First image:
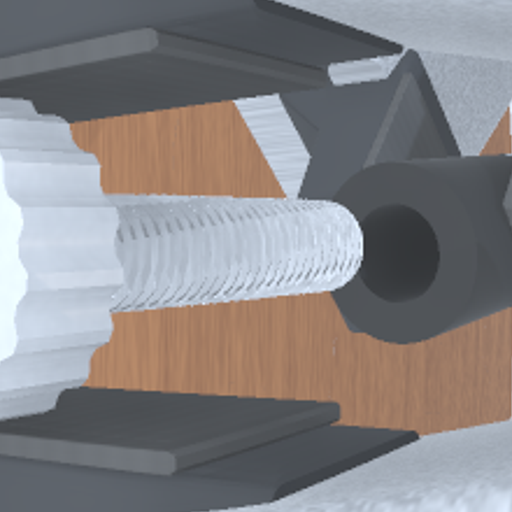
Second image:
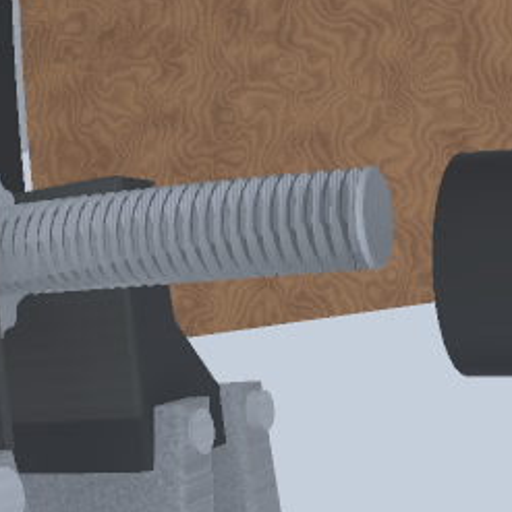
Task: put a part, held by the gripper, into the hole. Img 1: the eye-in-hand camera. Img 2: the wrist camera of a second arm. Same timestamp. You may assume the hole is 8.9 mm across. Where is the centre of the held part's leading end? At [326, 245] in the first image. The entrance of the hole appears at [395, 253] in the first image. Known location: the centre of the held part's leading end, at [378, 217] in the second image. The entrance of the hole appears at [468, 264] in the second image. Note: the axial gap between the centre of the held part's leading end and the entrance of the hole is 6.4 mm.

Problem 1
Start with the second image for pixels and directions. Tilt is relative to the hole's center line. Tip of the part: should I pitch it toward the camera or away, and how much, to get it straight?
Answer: Toward, 4°

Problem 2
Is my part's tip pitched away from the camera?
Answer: Yes.

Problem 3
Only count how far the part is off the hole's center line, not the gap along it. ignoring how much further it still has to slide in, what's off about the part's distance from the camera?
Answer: it's too close

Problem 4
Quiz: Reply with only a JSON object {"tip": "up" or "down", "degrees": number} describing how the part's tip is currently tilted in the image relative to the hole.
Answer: {"tip": "up", "degrees": 2}

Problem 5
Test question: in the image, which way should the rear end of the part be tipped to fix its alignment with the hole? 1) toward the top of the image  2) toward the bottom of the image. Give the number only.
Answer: 1
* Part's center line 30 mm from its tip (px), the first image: [108, 253]
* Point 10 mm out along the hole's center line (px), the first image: [343, 265]
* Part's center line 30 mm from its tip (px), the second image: [49, 246]
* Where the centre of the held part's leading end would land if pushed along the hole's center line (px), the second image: [461, 213]
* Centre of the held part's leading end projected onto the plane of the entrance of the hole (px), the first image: [360, 238]

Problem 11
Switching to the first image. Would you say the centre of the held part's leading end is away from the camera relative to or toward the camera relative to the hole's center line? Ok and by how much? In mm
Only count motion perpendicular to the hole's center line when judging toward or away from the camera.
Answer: Away, 3 mm

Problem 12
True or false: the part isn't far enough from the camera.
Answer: False
